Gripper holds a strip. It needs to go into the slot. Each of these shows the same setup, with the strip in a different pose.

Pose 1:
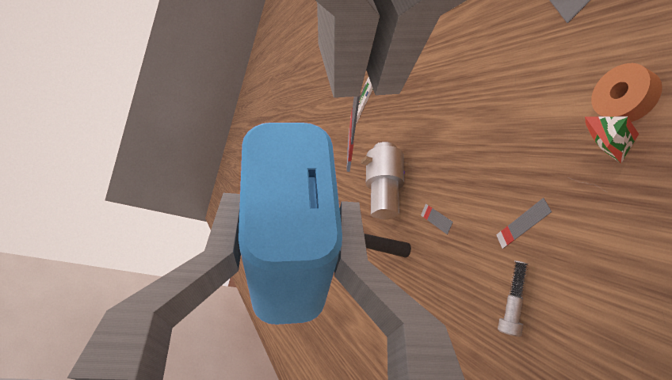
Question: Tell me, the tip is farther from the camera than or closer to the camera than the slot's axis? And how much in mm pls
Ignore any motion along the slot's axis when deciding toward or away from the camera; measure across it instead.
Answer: farther, 4.8 mm
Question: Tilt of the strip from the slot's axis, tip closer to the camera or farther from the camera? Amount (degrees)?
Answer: farther, 1 degree
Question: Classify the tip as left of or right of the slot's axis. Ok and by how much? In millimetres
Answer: right, 7.2 mm
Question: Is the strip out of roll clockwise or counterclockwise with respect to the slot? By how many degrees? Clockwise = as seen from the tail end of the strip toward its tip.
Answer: clockwise, 8 degrees
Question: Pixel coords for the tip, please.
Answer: (349, 153)

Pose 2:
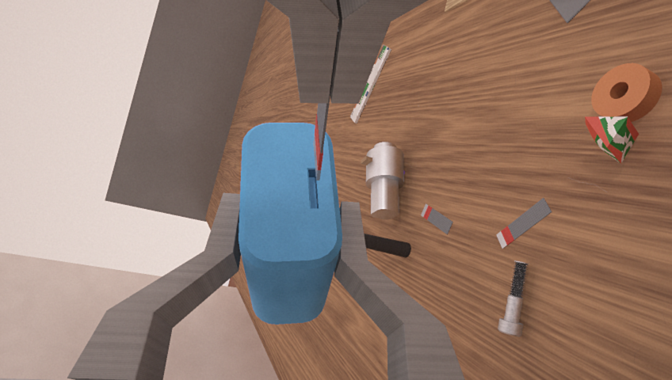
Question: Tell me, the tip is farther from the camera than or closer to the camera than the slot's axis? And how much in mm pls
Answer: 0.0 mm
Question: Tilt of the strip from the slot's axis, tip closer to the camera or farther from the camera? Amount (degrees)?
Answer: 0 degrees
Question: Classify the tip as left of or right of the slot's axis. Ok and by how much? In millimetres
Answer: 0.0 mm
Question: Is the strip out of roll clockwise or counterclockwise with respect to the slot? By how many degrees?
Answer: 0 degrees
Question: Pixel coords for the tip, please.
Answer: (316, 161)

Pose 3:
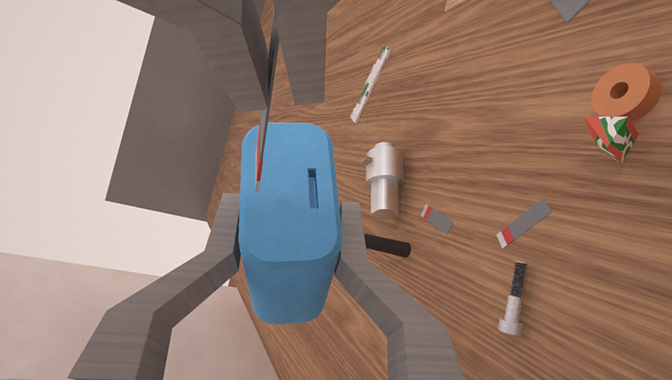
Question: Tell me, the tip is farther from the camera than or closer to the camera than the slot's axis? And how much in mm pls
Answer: closer, 4.1 mm
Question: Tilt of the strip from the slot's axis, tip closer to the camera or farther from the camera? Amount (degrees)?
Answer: closer, 4 degrees
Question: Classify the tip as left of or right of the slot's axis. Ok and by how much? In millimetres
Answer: left, 13.1 mm
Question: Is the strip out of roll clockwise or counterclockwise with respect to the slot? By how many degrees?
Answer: 0 degrees
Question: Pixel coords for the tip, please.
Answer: (257, 173)

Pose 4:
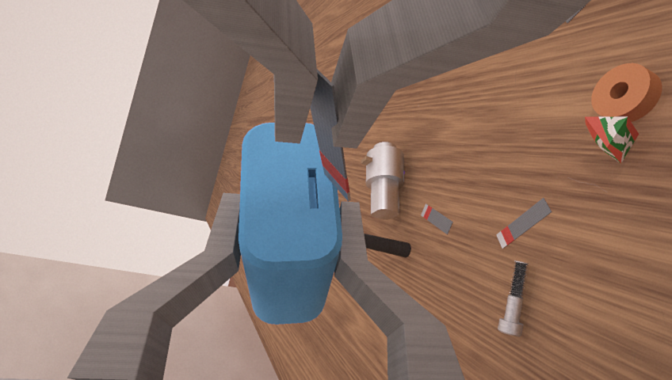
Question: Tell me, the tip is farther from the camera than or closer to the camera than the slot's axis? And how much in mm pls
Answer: farther, 0.9 mm
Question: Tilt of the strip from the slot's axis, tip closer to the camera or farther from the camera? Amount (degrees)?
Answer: farther, 2 degrees
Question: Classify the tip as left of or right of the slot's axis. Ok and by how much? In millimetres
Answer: right, 5.9 mm
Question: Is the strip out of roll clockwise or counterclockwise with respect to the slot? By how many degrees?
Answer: counterclockwise, 30 degrees
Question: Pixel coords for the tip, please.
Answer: (337, 186)

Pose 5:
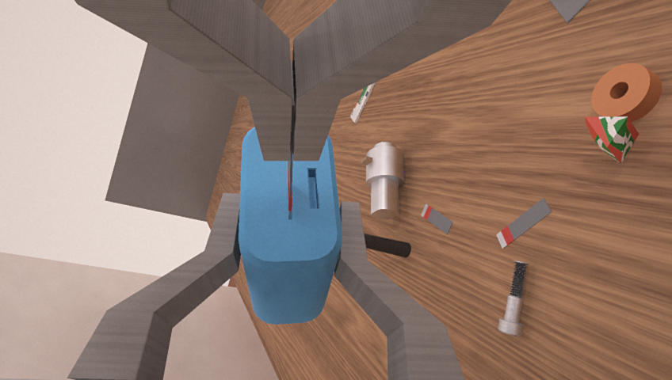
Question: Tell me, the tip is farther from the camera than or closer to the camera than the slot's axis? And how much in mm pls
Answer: closer, 4.3 mm
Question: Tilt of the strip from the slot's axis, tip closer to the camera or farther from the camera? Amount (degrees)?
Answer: 0 degrees
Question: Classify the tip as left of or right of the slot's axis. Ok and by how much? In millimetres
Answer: left, 5.7 mm
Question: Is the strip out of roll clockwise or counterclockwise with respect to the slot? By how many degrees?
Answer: 0 degrees
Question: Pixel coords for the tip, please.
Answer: (289, 200)

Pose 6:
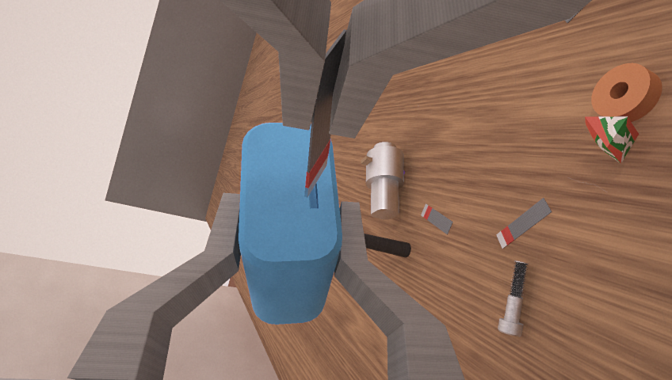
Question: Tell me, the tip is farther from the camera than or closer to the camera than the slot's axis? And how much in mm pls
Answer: closer, 1.4 mm
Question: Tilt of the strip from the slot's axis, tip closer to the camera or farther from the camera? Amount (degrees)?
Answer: 0 degrees
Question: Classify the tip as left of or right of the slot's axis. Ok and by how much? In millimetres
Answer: right, 0.4 mm
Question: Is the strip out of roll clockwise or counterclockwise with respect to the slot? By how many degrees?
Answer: clockwise, 30 degrees
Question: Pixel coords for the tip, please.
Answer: (315, 180)

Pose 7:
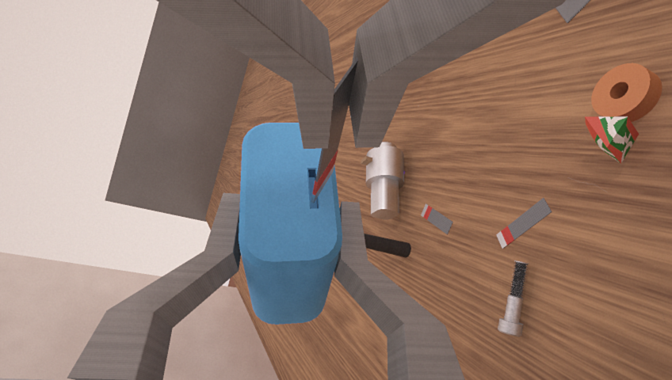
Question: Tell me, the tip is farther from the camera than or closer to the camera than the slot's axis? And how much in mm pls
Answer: farther, 0.4 mm
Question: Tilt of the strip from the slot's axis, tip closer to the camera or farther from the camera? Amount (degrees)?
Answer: farther, 2 degrees
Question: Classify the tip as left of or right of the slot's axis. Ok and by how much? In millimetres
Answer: right, 2.1 mm
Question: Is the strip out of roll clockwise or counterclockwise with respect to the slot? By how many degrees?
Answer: clockwise, 31 degrees
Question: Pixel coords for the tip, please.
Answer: (322, 186)

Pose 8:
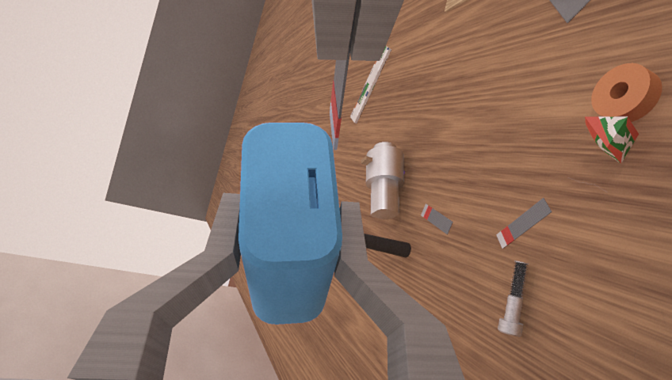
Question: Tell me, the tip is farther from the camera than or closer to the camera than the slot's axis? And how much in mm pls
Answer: farther, 4.6 mm
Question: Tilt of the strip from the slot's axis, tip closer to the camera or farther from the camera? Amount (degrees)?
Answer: farther, 1 degree
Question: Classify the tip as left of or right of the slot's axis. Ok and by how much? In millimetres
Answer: right, 2.8 mm
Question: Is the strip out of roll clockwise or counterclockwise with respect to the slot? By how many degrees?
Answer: 0 degrees
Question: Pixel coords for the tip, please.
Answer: (333, 130)
